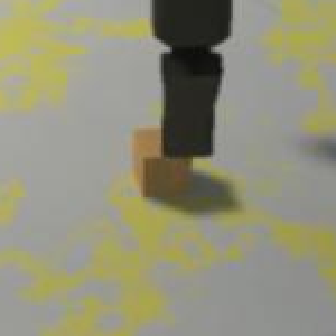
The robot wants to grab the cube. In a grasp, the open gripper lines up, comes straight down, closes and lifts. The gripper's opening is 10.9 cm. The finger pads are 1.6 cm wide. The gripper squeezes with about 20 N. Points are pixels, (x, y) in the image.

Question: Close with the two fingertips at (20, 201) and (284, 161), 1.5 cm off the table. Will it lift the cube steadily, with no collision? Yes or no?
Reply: No
